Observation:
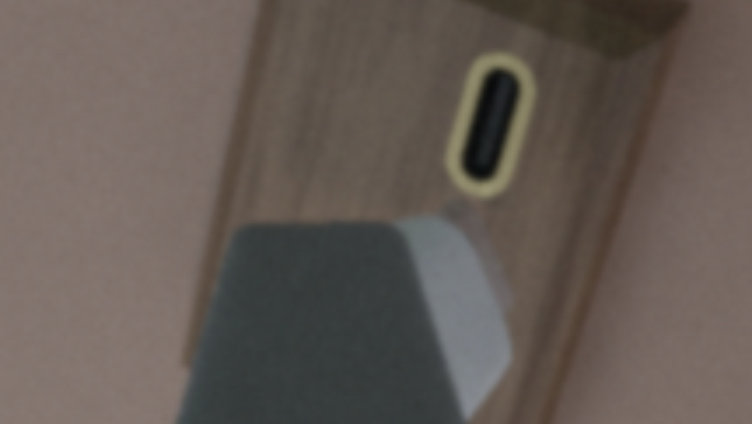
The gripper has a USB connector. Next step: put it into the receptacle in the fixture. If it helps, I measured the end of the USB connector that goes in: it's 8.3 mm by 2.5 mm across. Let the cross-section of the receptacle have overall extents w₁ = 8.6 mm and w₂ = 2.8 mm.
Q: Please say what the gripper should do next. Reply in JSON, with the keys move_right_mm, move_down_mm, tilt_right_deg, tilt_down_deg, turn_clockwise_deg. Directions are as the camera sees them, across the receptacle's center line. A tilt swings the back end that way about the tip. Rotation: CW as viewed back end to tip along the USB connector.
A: {"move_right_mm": -2.5, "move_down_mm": -5.2, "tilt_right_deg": 1, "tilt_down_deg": 0, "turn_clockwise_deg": 39}
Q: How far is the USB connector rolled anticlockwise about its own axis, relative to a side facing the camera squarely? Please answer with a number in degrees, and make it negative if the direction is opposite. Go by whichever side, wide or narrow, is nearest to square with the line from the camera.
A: -30
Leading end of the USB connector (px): [479, 254]
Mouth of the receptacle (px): [490, 125]
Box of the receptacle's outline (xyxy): [460, 66, 521, 182]
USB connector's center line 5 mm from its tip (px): [451, 287]
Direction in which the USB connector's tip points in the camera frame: [0.41, -0.47, 0.78]
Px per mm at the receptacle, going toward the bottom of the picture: 14.1
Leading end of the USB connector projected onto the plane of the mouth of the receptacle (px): [522, 203]
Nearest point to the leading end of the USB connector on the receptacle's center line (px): [445, 174]
